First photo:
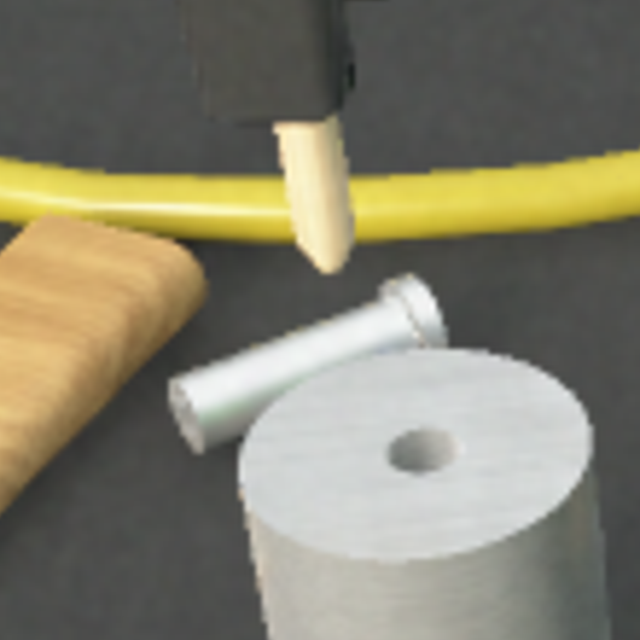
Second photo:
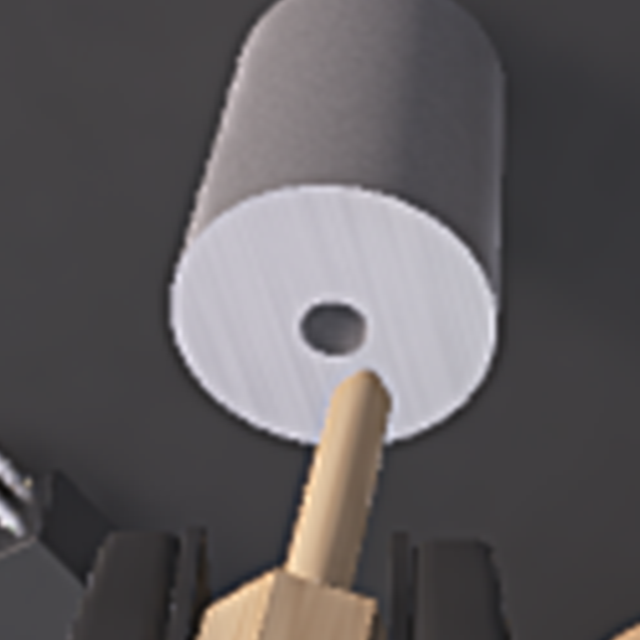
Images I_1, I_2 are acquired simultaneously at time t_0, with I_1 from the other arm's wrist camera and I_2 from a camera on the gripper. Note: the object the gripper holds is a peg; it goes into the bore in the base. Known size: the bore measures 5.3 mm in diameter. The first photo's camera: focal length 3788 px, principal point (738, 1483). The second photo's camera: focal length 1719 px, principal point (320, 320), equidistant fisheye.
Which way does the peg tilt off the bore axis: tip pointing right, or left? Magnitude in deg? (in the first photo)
0.4 degrees right
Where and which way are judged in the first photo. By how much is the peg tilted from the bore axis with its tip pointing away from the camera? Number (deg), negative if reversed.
+4.0
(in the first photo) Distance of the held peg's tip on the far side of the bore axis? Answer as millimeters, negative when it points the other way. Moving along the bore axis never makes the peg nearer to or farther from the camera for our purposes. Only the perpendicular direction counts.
+4.9
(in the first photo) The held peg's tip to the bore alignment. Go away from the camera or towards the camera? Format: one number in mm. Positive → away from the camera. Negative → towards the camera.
-4.9
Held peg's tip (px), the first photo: (331, 264)
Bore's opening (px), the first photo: (423, 450)
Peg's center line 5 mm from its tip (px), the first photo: (320, 201)
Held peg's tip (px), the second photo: (368, 377)
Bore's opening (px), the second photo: (334, 329)
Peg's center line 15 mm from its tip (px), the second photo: (330, 532)
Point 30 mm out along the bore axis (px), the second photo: (286, 622)
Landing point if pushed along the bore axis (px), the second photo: (382, 272)
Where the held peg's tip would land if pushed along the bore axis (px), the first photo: (355, 418)
